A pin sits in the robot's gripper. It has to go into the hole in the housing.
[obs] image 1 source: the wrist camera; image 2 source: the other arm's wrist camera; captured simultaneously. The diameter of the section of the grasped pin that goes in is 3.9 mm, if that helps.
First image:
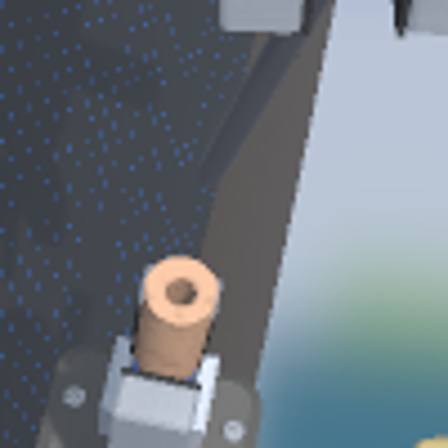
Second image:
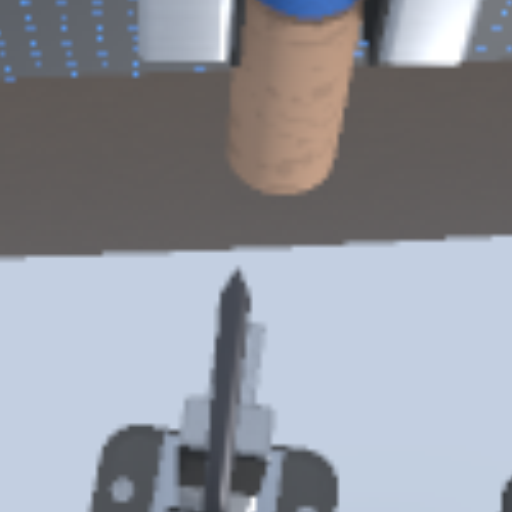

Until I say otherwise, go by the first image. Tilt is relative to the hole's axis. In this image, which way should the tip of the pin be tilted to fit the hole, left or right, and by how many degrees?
Right, 9 degrees

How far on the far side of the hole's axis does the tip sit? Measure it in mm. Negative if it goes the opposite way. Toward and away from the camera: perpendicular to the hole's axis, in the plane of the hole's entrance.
3.1

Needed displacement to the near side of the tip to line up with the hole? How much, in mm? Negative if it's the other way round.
3.1
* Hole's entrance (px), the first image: (181, 290)
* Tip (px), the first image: (201, 189)
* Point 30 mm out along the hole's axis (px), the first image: (201, 196)
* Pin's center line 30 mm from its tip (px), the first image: (269, 69)
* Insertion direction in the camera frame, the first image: [-0.12, 0.58, 0.81]
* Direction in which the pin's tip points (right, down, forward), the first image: [-0.27, 0.55, 0.79]
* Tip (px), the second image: (237, 269)
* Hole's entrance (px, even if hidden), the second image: (280, 148)
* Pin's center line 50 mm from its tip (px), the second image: (218, 475)
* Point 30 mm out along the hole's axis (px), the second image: (261, 285)
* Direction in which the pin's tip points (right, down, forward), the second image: [0.01, -0.70, -0.71]
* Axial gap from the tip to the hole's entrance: 26.4 mm
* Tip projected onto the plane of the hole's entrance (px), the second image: (251, 146)
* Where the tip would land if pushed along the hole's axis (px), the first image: (183, 272)

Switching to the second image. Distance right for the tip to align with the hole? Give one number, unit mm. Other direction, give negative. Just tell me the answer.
3.1
